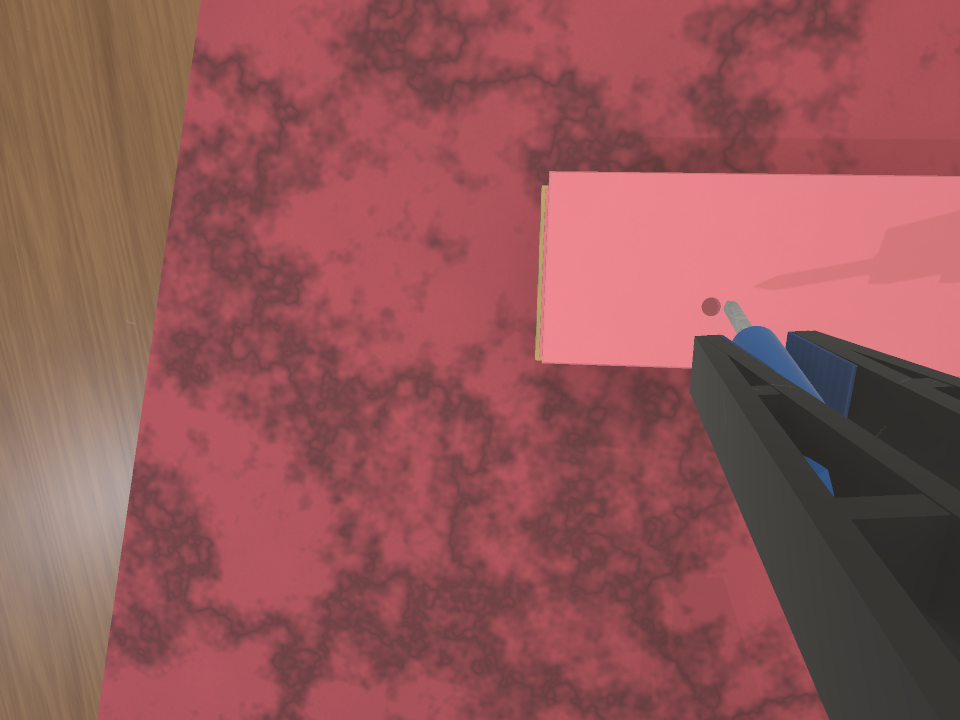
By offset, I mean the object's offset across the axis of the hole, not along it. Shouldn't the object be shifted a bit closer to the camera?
Yes

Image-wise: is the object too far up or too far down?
Too far up

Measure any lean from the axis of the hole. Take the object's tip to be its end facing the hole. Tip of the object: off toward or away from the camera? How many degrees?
Away, 10°

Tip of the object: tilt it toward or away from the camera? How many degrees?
Toward, 10°

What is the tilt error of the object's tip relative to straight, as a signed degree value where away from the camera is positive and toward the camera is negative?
+10°

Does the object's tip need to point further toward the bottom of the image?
Yes

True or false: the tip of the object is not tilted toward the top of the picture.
False
